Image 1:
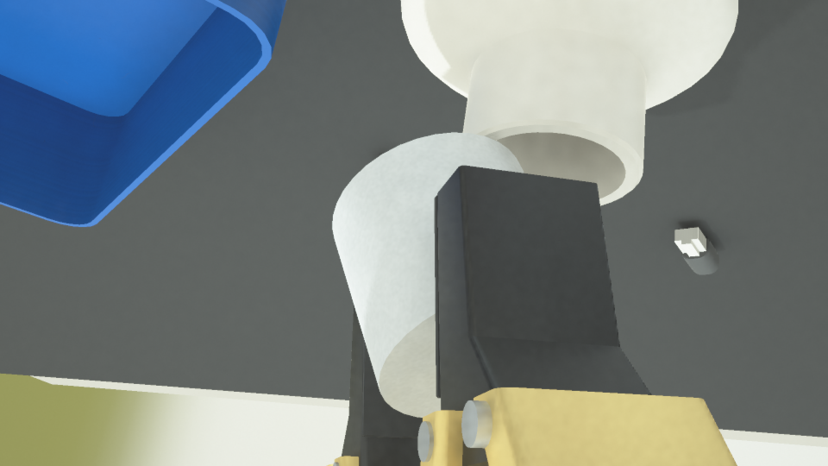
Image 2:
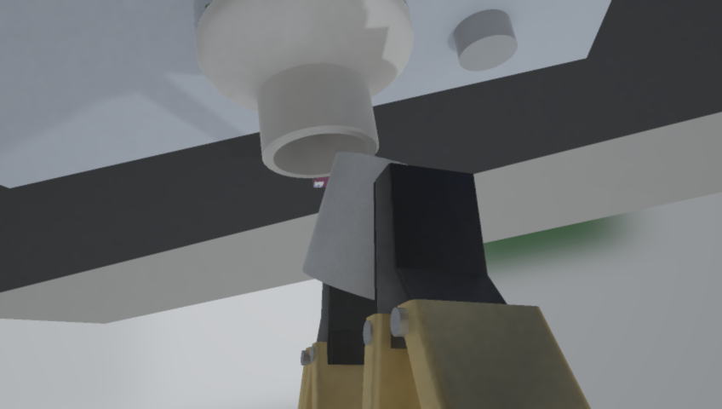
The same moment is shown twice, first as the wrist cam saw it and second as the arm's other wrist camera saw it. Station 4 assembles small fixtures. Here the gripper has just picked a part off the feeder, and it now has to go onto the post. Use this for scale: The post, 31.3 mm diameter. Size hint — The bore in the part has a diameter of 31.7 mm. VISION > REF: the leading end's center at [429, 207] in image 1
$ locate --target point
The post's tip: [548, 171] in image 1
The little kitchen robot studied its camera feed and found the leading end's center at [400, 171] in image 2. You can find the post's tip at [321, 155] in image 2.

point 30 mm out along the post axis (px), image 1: [533, 338]
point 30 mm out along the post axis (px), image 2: [336, 265]
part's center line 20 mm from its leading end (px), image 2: [378, 245]
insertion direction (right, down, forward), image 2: [-0.15, -0.94, 0.32]
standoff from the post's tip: 9 mm
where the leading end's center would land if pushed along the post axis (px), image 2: [394, 141]
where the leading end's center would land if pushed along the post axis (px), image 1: [435, 164]
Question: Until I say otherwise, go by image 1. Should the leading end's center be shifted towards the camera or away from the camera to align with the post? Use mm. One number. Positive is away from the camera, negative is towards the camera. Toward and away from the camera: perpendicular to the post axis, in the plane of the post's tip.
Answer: -2
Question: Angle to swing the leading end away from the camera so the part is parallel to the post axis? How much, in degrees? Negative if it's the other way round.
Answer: -17.2
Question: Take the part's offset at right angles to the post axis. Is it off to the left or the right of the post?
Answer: left
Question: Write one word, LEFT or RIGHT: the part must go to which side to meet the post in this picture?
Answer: RIGHT
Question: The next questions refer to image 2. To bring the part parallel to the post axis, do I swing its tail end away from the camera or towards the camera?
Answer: towards
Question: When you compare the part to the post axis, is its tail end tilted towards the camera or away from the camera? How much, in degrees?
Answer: away, 16.3°
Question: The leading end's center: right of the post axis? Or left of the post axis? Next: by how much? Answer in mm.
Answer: right, 20 mm
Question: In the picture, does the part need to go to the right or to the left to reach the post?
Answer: It needs to go to the left.
